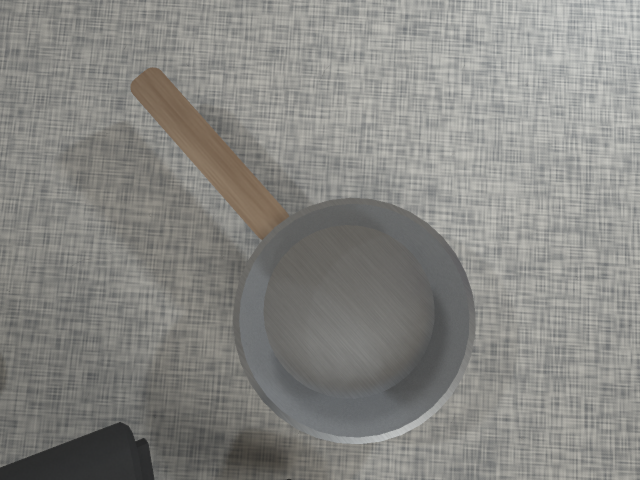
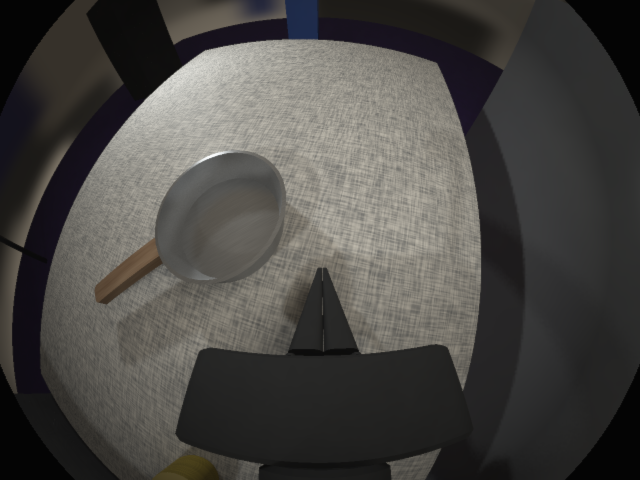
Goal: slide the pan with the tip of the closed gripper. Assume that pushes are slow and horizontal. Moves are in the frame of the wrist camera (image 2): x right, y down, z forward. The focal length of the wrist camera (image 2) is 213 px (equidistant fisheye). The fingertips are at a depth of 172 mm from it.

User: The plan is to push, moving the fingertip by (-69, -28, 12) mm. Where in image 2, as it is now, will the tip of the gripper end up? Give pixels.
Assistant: (245, 239)

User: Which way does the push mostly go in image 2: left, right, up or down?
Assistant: left

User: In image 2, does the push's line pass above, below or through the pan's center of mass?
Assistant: Through it

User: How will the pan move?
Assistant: It slides along with almost no turn.

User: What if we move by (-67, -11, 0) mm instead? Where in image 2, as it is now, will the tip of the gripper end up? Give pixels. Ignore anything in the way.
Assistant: (243, 259)

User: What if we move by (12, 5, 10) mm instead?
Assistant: (335, 277)

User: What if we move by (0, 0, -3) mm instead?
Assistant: (322, 274)

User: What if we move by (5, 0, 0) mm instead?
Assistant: (328, 274)

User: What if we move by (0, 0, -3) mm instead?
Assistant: (322, 274)
